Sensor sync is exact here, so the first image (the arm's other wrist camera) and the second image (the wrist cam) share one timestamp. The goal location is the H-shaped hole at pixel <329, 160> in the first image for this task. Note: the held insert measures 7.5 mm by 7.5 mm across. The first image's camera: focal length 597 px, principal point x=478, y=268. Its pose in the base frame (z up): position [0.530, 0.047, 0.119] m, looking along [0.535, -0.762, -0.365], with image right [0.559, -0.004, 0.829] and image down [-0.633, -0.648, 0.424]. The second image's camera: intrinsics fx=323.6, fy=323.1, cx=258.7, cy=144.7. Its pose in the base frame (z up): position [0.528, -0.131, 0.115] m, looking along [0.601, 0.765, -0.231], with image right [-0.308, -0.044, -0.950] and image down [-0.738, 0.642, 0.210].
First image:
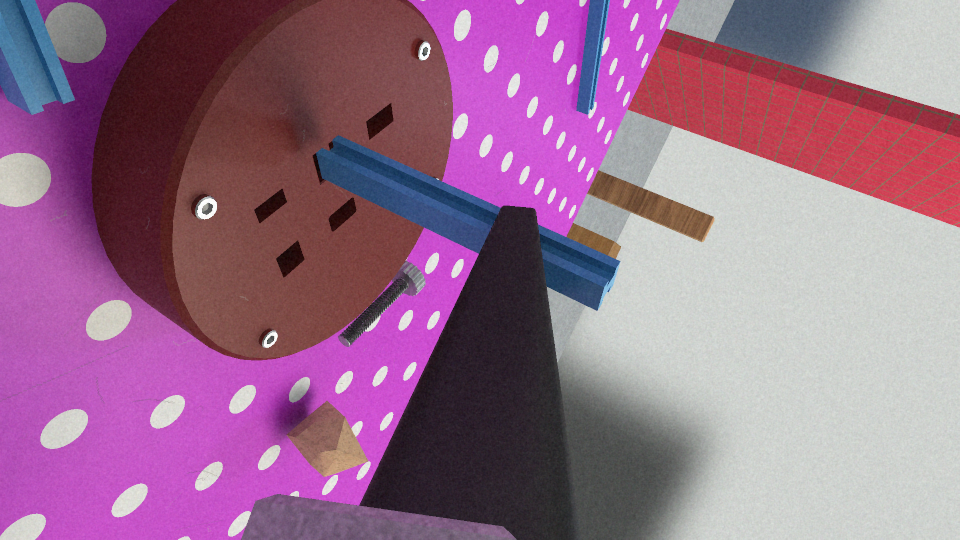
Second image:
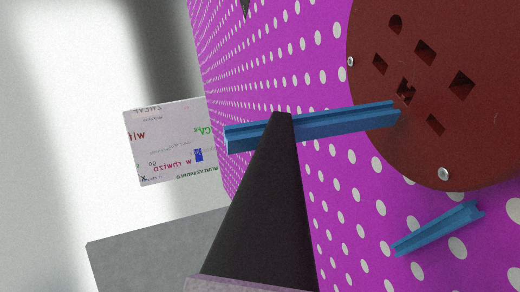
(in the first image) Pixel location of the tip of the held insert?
x=330, y=156
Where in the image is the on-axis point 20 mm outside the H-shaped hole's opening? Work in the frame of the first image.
x=393, y=191
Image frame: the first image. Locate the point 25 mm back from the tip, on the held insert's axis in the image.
x=419, y=198
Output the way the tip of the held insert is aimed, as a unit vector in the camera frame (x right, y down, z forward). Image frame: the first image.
[-0.85, -0.42, 0.33]
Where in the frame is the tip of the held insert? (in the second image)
x=392, y=112
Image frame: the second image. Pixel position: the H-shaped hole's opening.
x=405, y=91
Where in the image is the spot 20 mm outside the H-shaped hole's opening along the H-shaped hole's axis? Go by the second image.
x=361, y=100
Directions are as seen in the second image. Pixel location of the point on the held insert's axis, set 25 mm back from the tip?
x=337, y=121
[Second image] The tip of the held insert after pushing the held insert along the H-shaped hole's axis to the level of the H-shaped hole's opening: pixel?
x=404, y=110
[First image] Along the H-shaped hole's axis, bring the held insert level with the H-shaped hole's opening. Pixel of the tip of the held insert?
x=312, y=148
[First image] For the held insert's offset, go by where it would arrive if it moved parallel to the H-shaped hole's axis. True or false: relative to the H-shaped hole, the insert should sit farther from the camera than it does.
True
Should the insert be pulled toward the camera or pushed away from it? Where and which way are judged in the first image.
pushed
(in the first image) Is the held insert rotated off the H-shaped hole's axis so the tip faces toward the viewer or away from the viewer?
toward
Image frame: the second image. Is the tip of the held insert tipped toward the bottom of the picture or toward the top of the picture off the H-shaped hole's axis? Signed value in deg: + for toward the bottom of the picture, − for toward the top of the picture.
+2
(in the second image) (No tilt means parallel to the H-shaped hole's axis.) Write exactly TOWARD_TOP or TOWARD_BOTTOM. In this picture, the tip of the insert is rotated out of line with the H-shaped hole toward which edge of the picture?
TOWARD_BOTTOM
